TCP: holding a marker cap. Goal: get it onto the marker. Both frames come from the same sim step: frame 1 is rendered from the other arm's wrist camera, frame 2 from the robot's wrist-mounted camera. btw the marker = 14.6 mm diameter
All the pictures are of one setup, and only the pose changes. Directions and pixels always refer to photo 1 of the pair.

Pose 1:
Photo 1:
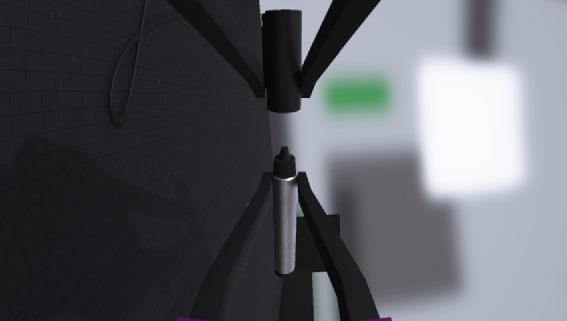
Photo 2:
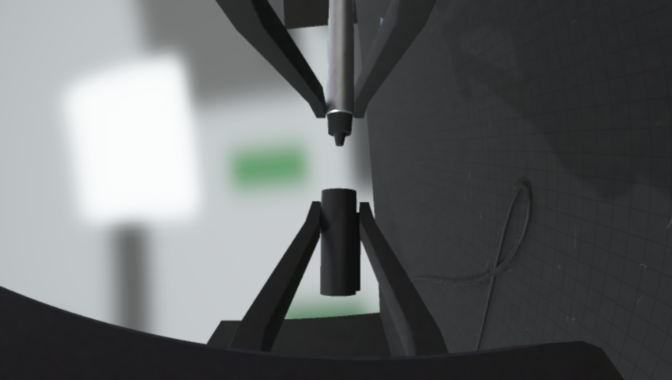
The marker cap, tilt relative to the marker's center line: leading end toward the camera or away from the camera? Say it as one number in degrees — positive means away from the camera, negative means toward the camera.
0
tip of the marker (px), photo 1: x=284, y=147
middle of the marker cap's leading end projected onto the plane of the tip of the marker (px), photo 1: x=284, y=151

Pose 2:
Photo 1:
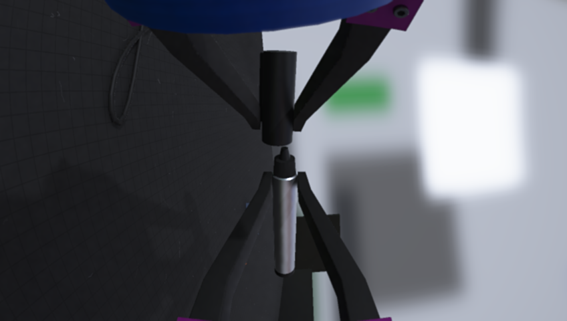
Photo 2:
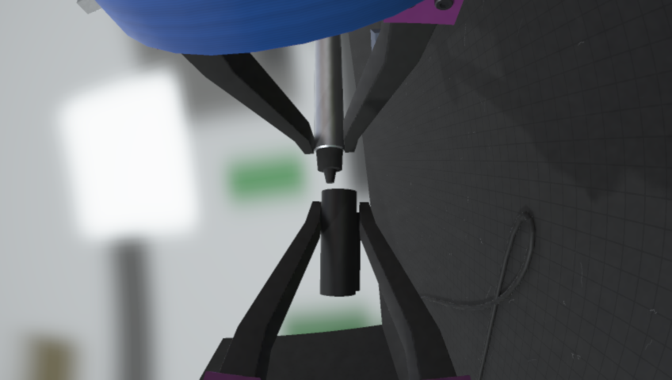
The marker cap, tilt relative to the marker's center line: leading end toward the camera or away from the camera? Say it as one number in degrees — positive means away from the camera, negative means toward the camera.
-1
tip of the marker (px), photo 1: x=284, y=147
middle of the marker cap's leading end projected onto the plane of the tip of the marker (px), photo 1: x=277, y=147

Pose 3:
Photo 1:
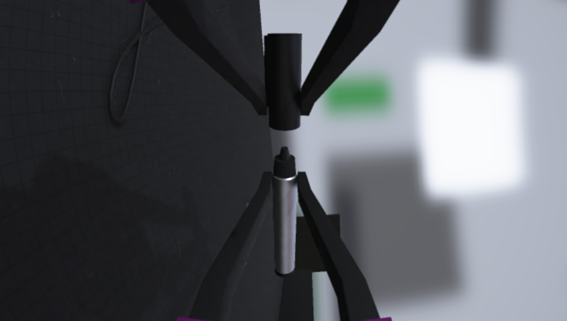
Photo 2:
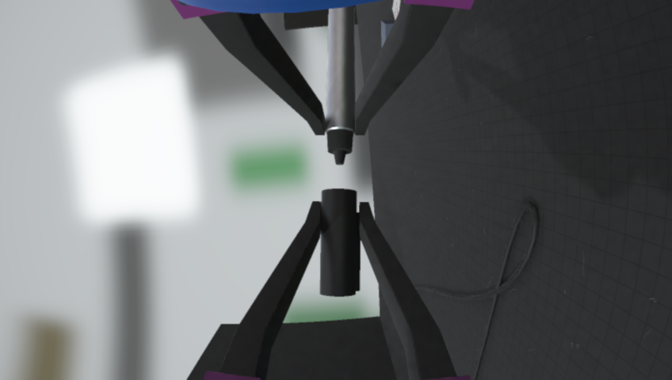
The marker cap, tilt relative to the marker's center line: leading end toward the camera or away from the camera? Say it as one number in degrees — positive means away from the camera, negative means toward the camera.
0
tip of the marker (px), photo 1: x=284, y=147
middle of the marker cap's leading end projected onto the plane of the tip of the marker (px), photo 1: x=284, y=147
